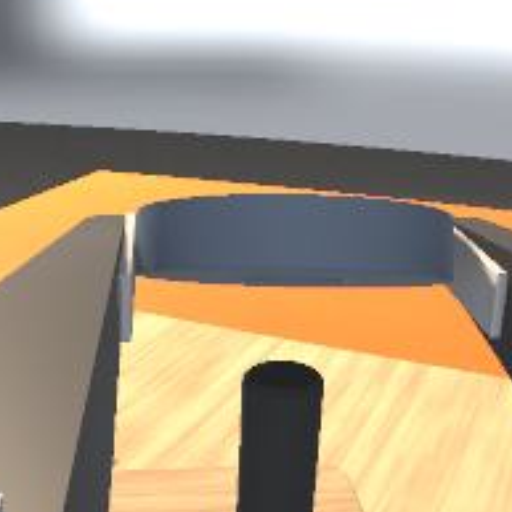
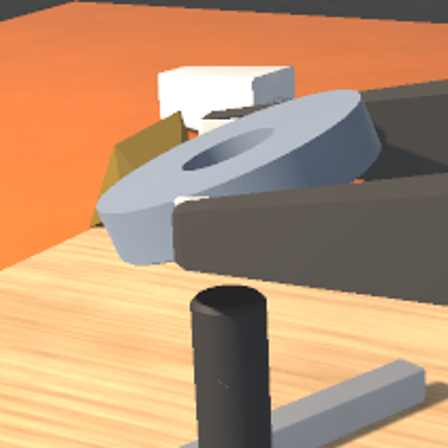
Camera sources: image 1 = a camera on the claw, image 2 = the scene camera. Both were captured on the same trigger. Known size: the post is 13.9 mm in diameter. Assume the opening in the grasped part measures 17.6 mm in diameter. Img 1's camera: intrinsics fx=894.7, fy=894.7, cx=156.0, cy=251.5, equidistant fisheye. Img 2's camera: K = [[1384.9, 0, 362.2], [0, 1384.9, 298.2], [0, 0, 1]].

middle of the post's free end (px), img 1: [283, 374]
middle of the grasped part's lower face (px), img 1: [293, 280]
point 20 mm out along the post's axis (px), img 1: [289, 260]
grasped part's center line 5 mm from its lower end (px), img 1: [294, 248]
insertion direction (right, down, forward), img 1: [0.00, 0.96, 0.28]
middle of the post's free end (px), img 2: [228, 296]
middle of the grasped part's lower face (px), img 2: [250, 199]
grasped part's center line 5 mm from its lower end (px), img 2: [239, 174]
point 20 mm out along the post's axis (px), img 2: [223, 190]
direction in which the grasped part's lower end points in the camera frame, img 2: [0.37, 0.87, 0.32]
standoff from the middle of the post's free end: 18.2 mm
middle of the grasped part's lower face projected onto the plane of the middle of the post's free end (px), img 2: [254, 295]
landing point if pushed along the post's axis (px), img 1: [287, 385]
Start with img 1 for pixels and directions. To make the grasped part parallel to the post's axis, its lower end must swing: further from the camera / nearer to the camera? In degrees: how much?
further, 21°
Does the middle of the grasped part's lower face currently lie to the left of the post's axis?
no
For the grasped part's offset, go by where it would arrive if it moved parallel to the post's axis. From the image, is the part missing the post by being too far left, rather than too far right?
No
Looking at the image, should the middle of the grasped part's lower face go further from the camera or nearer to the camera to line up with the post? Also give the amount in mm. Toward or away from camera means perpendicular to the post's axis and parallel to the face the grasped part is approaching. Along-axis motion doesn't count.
further, 4.6 mm
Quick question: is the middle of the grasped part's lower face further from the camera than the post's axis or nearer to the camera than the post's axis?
nearer
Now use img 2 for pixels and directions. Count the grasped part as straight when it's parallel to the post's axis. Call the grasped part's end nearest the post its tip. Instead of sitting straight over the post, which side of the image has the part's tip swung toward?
Right
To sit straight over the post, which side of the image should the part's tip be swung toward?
Left
